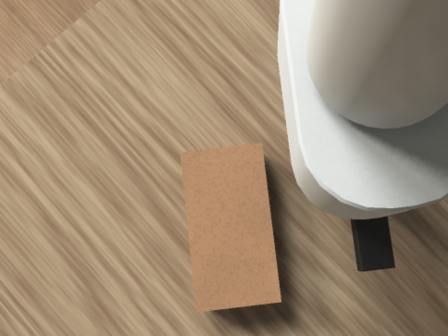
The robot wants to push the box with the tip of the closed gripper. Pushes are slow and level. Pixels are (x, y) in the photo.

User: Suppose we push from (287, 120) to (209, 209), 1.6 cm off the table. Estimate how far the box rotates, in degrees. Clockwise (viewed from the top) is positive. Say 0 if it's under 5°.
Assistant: -38
